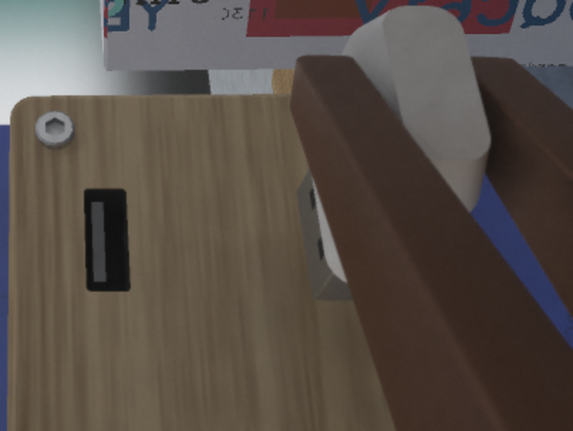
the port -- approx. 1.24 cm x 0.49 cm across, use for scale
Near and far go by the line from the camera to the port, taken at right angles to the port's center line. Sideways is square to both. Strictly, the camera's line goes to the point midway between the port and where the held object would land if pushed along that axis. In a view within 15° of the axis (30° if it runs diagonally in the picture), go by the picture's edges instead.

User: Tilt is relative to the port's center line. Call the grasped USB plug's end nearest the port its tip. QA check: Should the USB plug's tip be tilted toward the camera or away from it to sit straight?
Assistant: The tip should be tilted 3° away from the camera.
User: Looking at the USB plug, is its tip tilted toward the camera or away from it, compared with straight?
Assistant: toward
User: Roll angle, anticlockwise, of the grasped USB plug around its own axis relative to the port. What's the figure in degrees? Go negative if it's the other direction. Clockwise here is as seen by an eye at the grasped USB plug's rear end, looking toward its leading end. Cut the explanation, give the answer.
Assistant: 1
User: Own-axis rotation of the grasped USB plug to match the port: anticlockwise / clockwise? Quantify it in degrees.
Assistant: 1° clockwise
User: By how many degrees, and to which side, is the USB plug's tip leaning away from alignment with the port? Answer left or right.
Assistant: 4 degrees, left
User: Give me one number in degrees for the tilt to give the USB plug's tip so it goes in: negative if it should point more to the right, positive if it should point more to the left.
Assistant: -4°
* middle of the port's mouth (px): (106, 238)
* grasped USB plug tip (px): (325, 245)
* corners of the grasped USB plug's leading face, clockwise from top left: (295, 191), (338, 191), (358, 302), (312, 301)
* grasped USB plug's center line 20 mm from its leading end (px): (382, 159)
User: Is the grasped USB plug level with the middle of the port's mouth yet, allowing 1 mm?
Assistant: no
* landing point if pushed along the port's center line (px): (310, 277)
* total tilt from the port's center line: 5°
